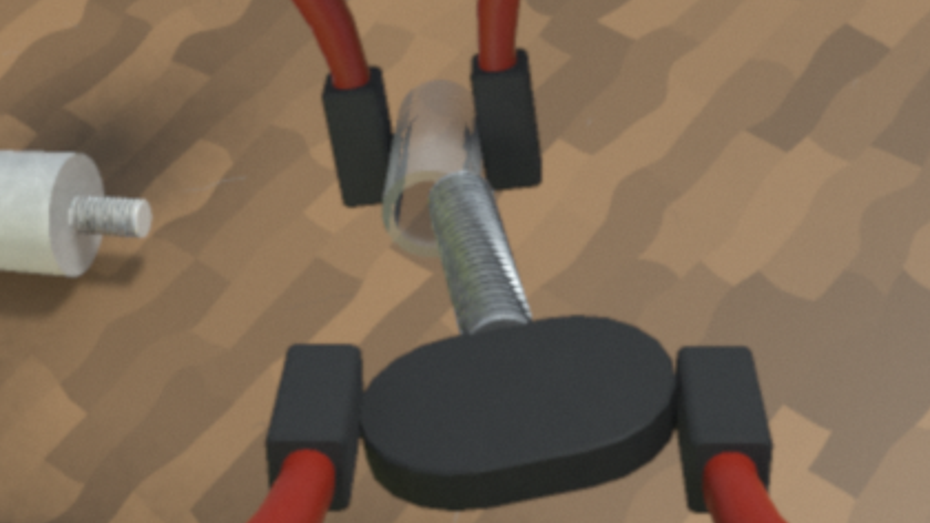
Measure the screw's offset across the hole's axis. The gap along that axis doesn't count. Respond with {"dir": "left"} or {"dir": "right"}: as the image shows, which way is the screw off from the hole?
{"dir": "right"}
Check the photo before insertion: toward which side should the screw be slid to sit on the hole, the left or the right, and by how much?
The left, 3.4 mm
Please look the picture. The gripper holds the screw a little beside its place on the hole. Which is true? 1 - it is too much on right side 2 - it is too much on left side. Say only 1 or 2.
1
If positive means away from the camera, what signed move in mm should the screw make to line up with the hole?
+4.2 mm
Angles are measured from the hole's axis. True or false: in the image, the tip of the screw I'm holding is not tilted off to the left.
False
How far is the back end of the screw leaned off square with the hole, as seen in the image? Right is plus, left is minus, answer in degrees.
10°
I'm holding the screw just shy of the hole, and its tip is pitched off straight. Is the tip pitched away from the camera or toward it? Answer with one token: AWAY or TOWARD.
TOWARD
